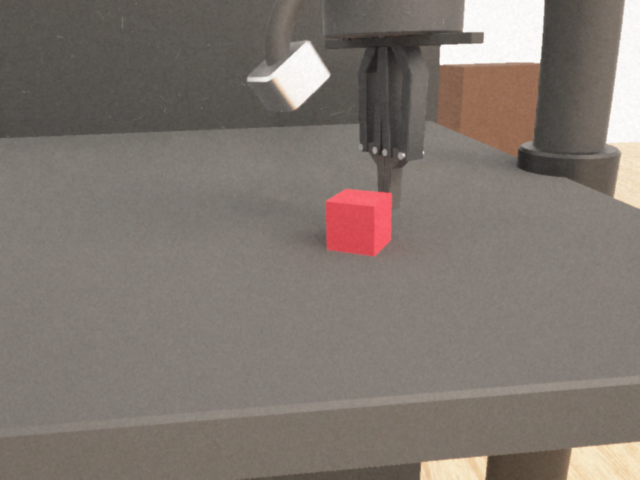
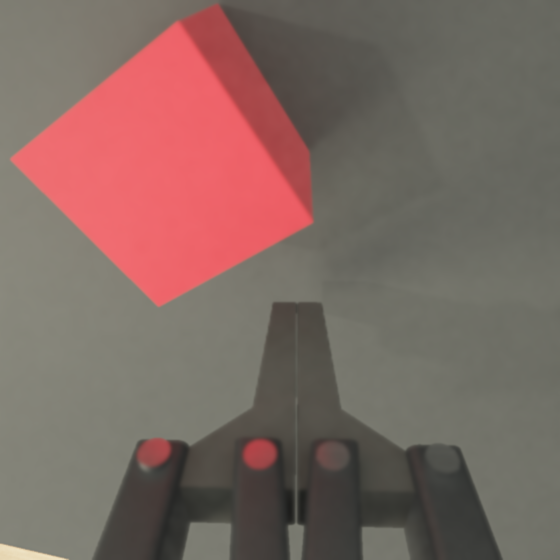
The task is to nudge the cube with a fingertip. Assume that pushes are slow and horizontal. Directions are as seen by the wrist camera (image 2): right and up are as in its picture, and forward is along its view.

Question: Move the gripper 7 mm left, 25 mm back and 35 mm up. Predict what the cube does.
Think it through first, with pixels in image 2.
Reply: The push goes from (297, 319) to (259, 120).
In image 2, it goes mostly up.
The center of mass is at (188, 154). Projected to the push's height, it's at (191, 149).
The push's line passes right of the center of mass.
Pushing up, right of the center of mass, turns it counterclockwise.
Answer: It slides, and turns counterclockwise by about 40° (seen from above).
